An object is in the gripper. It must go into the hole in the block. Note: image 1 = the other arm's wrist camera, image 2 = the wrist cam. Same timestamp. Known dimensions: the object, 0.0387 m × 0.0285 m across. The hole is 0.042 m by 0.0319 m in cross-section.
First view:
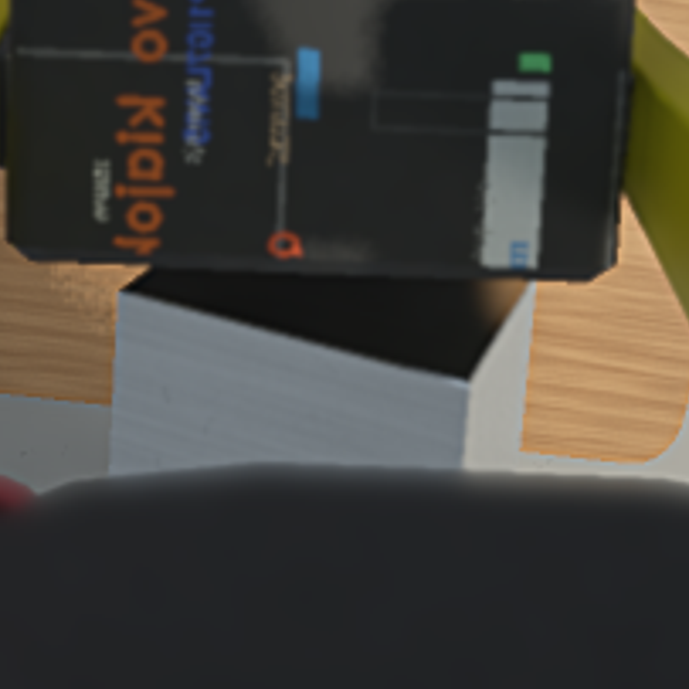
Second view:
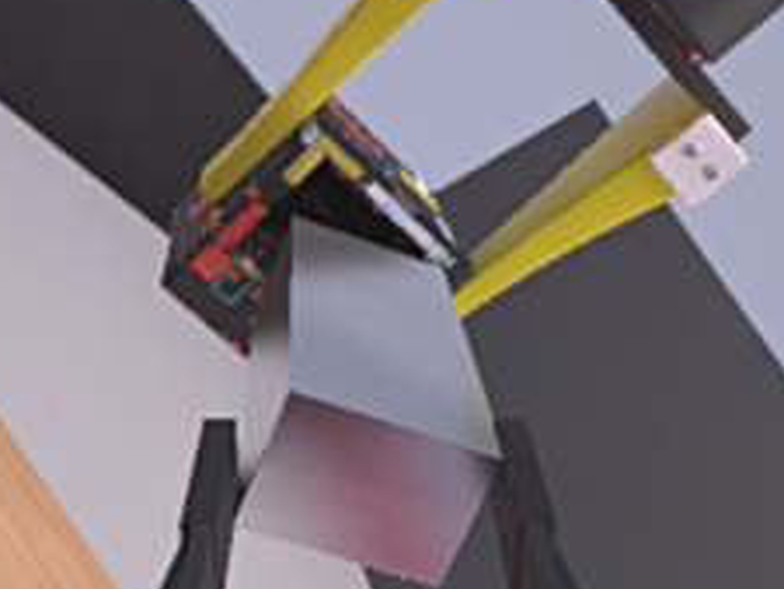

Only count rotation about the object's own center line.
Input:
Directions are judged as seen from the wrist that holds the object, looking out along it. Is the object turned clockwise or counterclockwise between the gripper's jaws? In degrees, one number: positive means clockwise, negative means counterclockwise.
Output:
21
